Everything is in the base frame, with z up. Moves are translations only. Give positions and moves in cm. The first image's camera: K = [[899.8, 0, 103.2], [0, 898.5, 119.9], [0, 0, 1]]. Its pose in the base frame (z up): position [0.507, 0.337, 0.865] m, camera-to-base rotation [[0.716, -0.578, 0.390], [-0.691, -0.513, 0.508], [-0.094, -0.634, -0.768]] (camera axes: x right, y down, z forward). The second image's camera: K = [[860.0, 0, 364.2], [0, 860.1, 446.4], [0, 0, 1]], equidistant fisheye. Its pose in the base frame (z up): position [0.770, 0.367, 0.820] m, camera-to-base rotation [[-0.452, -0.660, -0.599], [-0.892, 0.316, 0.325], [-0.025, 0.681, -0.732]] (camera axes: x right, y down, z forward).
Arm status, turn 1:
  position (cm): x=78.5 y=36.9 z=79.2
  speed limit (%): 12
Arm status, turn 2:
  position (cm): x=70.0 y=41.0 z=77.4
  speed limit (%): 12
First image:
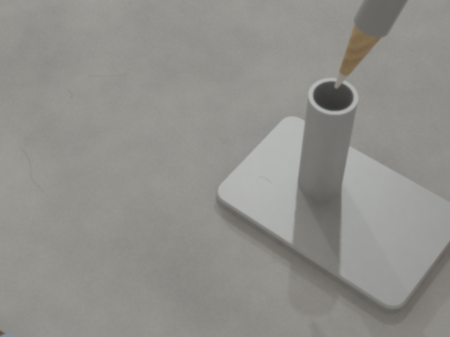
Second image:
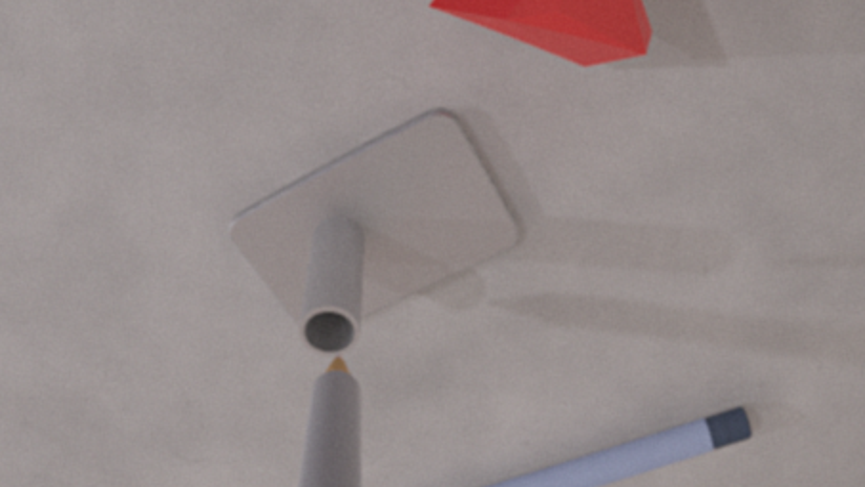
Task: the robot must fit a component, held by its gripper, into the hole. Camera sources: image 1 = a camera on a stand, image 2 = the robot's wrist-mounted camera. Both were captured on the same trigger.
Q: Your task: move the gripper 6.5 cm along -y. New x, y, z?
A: x=70.0 y=34.5 z=77.4
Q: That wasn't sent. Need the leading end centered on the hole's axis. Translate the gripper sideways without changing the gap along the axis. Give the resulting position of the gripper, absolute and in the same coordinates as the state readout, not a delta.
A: x=70.2 y=41.2 z=77.4
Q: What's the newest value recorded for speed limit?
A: 12%
